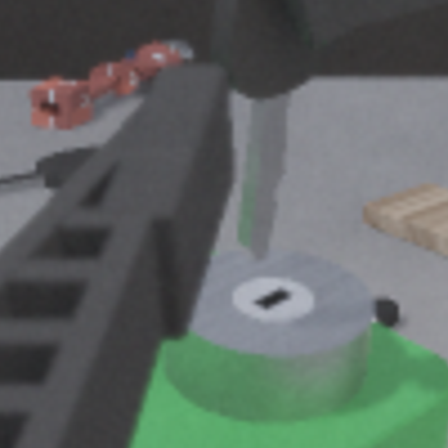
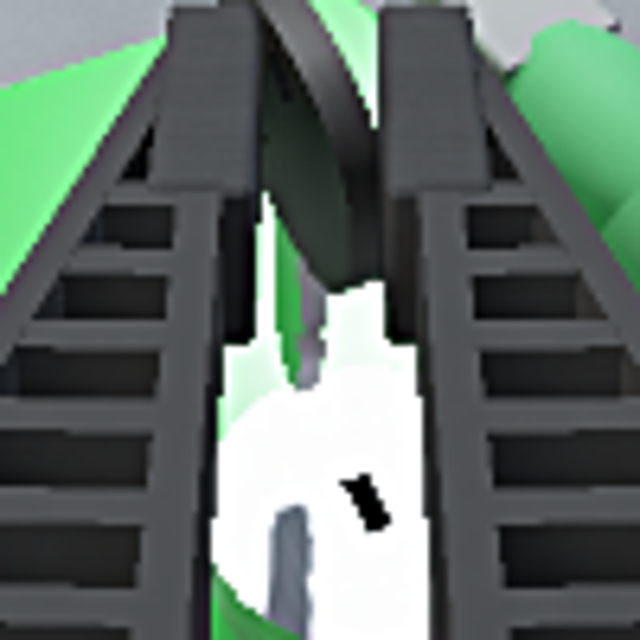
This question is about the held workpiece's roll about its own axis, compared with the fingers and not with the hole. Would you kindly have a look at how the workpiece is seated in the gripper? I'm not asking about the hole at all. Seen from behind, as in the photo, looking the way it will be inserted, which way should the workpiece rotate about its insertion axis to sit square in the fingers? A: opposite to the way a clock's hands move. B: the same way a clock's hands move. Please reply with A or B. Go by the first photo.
B

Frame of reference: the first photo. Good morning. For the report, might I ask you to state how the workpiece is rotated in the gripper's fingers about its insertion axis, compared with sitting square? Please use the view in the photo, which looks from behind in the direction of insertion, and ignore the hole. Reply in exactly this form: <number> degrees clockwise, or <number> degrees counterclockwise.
25 degrees counterclockwise

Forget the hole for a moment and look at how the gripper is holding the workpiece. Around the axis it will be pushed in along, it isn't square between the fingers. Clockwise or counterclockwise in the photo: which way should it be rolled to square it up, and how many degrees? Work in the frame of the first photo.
clockwise, 25 degrees

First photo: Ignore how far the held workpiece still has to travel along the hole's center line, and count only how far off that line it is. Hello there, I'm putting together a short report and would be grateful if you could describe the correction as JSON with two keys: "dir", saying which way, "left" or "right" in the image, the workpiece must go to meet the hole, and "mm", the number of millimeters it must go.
{"dir": "right", "mm": 3}

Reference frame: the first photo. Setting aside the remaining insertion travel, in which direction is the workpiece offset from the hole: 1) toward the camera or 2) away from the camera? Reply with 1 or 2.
1
